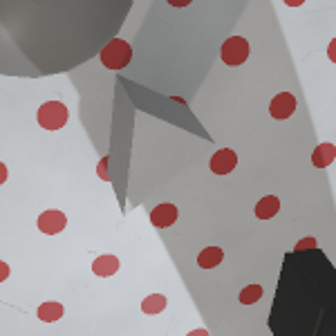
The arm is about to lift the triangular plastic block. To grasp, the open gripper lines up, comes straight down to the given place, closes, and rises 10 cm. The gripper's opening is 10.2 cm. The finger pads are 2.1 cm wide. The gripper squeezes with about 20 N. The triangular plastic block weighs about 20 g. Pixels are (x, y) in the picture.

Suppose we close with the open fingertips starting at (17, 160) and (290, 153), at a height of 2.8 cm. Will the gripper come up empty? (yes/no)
no
